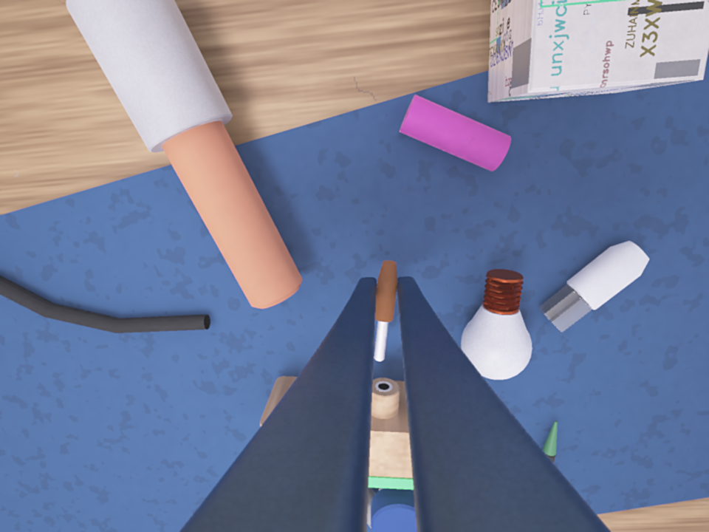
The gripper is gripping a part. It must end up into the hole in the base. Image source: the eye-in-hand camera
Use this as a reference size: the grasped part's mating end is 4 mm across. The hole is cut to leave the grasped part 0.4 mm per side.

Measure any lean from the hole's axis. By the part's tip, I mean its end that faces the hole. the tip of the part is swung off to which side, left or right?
left
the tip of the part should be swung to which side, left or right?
right
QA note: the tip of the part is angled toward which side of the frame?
Left
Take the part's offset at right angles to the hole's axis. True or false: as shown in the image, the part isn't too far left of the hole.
False
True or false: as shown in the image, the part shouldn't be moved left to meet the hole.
True
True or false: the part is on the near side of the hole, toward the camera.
True
